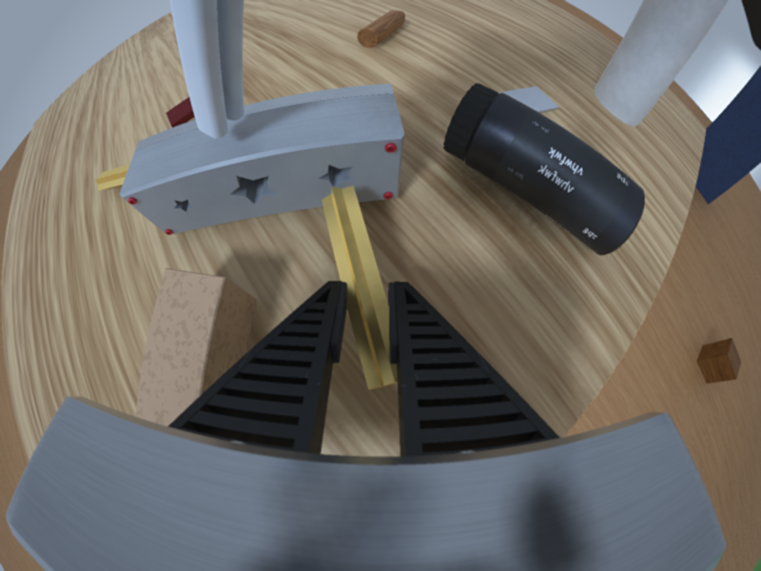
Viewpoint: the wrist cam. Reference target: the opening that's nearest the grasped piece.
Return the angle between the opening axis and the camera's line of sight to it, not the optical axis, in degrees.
51 degrees
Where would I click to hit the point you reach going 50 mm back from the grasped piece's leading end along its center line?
[369, 305]
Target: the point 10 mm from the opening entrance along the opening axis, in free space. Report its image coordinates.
[338, 194]
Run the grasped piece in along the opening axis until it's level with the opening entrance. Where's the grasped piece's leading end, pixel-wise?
[338, 180]
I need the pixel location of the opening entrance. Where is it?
[337, 175]
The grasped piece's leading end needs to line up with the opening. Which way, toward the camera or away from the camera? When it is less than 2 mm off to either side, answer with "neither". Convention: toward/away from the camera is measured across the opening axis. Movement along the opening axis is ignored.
toward
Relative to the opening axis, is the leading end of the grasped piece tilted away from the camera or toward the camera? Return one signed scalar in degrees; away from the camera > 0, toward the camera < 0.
1
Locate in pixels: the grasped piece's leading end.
[339, 194]
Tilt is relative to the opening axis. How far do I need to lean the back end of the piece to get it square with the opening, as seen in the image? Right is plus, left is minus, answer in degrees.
-8°
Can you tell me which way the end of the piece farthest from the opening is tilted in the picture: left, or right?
Right
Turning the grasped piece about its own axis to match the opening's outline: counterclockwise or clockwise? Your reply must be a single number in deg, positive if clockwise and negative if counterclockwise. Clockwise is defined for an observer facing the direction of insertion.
0
